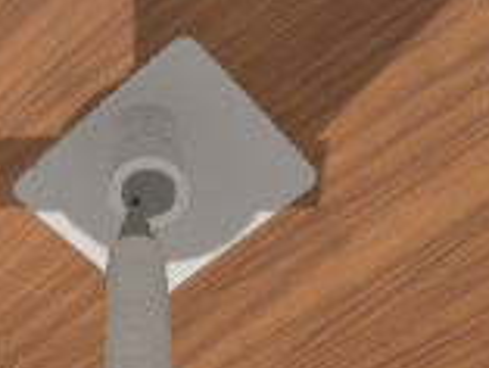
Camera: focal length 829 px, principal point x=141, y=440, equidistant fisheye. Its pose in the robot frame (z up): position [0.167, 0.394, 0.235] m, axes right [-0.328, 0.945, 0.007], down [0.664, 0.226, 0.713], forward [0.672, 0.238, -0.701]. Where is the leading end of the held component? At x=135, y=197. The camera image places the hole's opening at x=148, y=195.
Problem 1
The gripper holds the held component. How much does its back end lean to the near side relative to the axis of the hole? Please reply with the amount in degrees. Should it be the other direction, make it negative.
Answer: -5
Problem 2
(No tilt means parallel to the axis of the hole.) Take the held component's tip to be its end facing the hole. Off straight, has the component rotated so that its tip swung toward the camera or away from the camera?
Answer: Toward the camera
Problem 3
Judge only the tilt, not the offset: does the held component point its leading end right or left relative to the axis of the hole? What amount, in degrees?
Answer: 0 deg
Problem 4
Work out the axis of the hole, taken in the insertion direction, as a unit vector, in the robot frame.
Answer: [0.00, 0.00, -1.00]
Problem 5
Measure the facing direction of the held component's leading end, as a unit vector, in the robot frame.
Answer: [-0.08, -0.04, -1.00]
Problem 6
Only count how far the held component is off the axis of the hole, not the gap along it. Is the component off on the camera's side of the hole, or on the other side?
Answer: the camera's side
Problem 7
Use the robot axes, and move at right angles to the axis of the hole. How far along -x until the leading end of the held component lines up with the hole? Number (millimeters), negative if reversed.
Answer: -3.5
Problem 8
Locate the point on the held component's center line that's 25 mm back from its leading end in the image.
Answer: x=136, y=259
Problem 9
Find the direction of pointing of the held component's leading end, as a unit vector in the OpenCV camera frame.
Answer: [-0.01, -0.77, 0.64]
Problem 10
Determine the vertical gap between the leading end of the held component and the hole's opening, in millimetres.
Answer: 10.2
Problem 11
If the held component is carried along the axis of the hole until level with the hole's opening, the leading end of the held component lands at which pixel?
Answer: x=135, y=179
